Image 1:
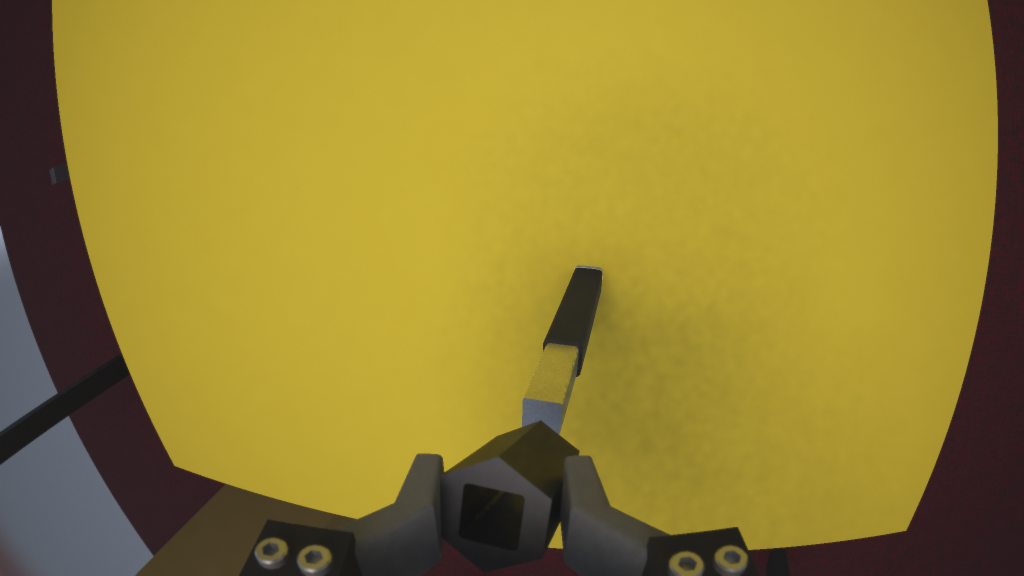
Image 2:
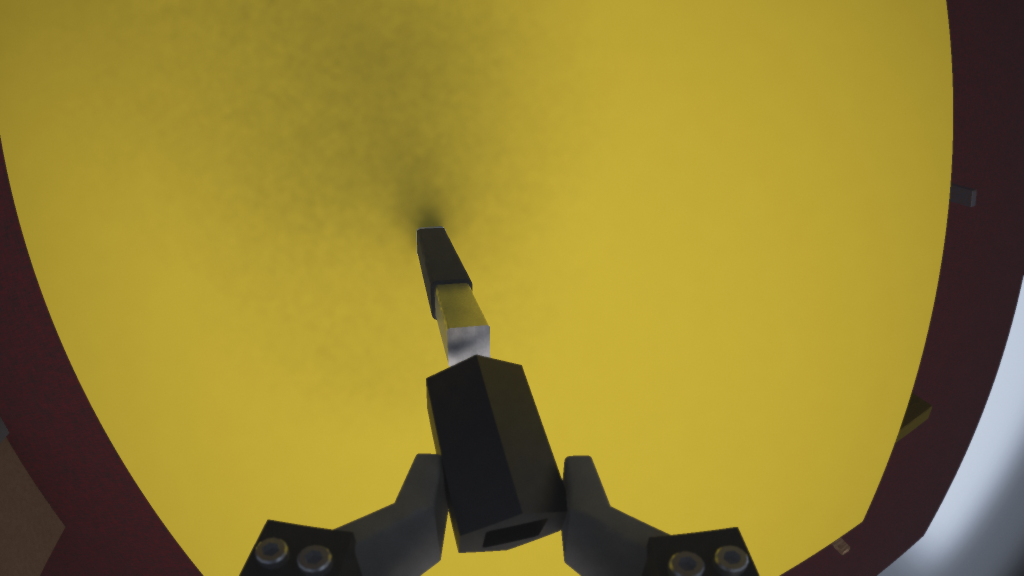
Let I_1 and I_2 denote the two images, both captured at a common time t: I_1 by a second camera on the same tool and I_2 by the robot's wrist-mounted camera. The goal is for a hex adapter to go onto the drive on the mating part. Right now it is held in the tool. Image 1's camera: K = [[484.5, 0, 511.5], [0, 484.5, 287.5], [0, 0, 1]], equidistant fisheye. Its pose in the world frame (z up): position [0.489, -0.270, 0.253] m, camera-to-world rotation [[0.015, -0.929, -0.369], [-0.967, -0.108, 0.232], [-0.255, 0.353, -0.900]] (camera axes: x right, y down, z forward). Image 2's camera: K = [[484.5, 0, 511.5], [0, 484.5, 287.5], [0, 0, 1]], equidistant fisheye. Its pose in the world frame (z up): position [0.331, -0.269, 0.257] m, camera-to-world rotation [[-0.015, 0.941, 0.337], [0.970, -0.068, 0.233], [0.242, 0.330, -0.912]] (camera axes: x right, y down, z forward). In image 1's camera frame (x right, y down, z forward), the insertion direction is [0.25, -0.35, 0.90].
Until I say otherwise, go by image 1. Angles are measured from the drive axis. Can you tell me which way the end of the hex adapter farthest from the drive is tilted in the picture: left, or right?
Left
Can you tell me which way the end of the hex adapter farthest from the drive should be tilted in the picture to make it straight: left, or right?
Right
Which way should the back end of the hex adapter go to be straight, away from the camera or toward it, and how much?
Away from the camera, 24 degrees.
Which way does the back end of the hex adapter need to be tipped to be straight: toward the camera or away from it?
The back end needs to be tipped away from the camera.
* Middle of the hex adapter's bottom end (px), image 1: (534, 466)
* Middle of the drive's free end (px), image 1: (541, 416)
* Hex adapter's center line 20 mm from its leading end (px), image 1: (515, 488)
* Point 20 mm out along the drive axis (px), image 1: (527, 456)
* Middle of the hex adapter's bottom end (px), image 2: (472, 386)
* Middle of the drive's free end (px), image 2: (469, 346)
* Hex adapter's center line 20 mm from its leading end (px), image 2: (491, 456)
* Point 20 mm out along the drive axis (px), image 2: (481, 380)
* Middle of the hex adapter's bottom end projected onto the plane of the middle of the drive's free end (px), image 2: (459, 346)
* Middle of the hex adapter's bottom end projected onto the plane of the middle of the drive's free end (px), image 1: (550, 418)
